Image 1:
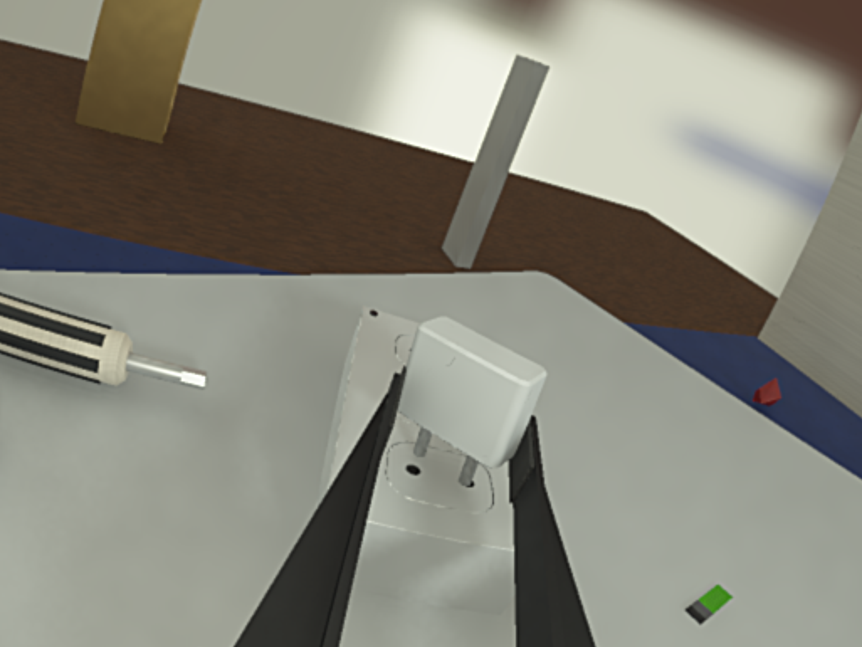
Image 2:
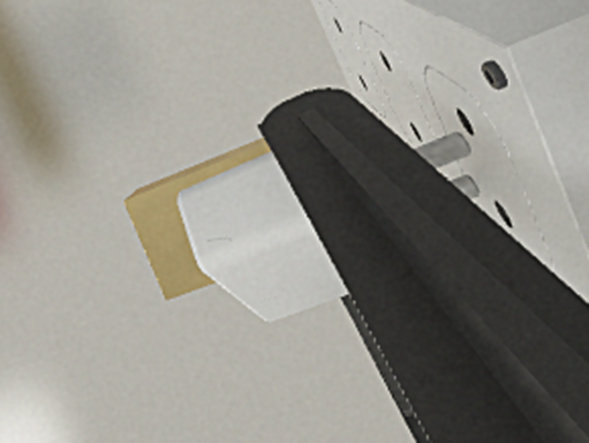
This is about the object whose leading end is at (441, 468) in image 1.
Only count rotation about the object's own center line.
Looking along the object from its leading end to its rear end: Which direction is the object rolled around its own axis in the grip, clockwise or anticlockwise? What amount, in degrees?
32° anticlockwise
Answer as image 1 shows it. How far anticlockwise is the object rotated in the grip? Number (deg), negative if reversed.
-32
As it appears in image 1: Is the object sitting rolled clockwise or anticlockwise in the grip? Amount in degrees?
32° clockwise
